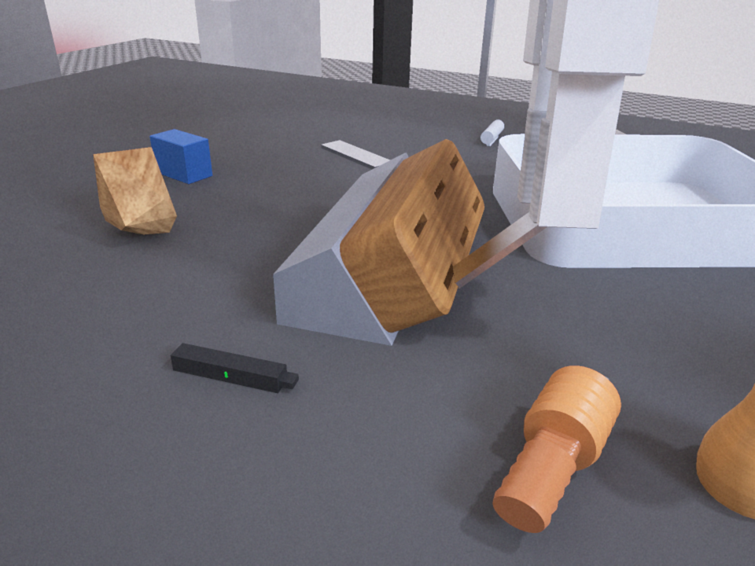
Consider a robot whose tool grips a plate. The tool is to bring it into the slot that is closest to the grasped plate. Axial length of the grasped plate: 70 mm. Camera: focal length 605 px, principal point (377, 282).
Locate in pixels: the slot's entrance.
(450, 276)
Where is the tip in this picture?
(455, 277)
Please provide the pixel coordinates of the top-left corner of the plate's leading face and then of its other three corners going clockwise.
(452, 267), (456, 272), (459, 288), (455, 283)
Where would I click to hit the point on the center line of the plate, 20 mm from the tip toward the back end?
(491, 252)
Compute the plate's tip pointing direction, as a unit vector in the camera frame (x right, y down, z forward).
[-0.77, 0.57, 0.28]
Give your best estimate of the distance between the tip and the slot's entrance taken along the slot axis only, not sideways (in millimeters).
2.9 mm
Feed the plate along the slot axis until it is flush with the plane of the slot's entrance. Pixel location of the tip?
(450, 279)
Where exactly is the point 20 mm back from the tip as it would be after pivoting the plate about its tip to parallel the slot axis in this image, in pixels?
(495, 262)
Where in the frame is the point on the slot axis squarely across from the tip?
(455, 274)
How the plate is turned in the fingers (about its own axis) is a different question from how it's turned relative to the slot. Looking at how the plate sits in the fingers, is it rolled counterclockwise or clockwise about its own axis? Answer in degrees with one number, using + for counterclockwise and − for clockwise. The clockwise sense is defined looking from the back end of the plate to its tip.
0
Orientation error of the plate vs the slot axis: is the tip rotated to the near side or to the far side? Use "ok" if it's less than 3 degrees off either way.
Near side
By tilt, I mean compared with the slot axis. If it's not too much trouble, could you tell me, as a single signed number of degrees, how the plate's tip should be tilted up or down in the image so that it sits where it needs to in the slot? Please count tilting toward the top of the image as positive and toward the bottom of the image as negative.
+15°
